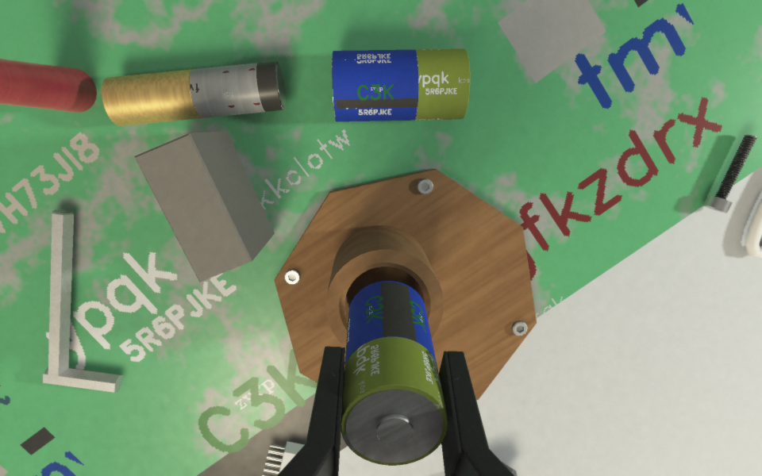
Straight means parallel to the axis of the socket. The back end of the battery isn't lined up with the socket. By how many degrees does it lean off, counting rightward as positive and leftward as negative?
-2°

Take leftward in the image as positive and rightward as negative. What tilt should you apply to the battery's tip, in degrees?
2°

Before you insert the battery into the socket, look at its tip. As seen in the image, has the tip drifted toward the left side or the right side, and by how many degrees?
The right side, 2 degrees

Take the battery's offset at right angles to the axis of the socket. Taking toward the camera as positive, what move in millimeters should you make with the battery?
-1.2 mm

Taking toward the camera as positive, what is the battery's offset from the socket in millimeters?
1.2 mm

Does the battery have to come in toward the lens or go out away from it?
out

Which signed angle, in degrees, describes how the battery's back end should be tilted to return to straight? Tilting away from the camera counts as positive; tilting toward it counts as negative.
-10°

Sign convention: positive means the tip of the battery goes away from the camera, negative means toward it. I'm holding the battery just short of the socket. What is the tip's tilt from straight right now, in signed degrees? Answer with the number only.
-10
